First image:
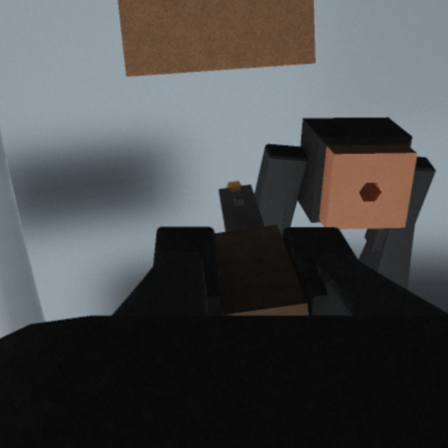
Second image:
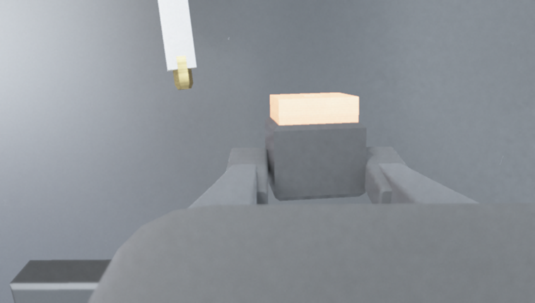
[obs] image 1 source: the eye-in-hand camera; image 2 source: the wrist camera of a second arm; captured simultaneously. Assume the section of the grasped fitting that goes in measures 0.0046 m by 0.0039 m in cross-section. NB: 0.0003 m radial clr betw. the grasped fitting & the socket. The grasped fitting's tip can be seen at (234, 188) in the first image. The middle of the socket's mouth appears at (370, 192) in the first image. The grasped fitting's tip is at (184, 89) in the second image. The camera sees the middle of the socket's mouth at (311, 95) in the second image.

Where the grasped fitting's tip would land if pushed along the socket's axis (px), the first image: (232, 184)
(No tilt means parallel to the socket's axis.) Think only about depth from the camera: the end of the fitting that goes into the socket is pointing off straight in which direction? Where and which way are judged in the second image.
Toward the camera
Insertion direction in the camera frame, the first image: [-0.11, -0.44, 0.89]
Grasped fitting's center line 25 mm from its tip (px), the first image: (244, 229)
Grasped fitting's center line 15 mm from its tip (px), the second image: (176, 27)
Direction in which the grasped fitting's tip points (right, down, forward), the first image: [-0.03, -0.36, 0.93]
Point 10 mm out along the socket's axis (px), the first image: (386, 210)
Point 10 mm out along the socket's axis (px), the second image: (310, 54)
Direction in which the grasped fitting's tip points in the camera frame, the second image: [0.11, 0.99, 0.11]
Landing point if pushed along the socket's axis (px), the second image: (185, 99)
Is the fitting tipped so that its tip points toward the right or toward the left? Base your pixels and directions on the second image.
Its tip points toward the right.
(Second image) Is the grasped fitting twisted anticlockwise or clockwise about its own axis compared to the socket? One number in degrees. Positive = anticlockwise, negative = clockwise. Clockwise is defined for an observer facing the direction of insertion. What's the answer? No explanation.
+9.0
